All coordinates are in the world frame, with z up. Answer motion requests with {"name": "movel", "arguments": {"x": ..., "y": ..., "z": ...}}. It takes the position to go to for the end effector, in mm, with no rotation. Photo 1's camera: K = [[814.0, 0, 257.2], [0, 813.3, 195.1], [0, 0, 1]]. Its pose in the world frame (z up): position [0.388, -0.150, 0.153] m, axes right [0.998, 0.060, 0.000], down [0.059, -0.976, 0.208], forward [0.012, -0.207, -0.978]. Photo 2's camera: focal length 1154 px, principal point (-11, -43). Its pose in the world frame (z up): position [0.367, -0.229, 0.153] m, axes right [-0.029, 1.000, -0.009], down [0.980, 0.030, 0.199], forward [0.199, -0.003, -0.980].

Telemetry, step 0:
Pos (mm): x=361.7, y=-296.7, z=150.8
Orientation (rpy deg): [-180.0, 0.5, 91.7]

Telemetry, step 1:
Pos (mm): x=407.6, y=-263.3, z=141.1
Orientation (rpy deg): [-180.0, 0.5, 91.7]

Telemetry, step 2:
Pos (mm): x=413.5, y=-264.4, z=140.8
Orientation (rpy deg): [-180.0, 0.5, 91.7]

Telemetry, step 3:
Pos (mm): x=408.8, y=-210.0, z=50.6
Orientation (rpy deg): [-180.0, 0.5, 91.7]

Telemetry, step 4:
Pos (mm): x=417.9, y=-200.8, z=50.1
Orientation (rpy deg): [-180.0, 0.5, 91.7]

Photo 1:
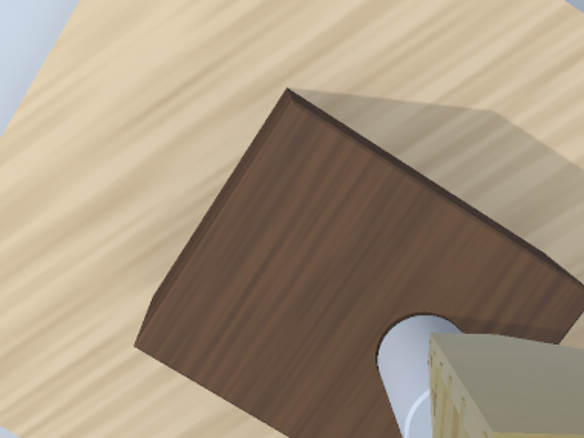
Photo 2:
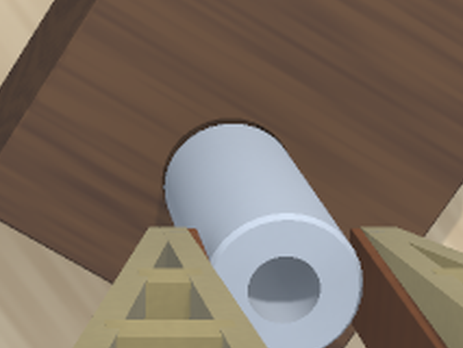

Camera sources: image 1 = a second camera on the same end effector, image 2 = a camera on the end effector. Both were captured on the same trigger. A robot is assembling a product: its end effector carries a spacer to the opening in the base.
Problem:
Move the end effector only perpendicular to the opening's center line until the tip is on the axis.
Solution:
{"name": "movel", "arguments": {"x": 417.8, "y": -200.8, "z": 50.1}}
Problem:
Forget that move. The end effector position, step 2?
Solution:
x=413.5, y=-264.4, z=140.8
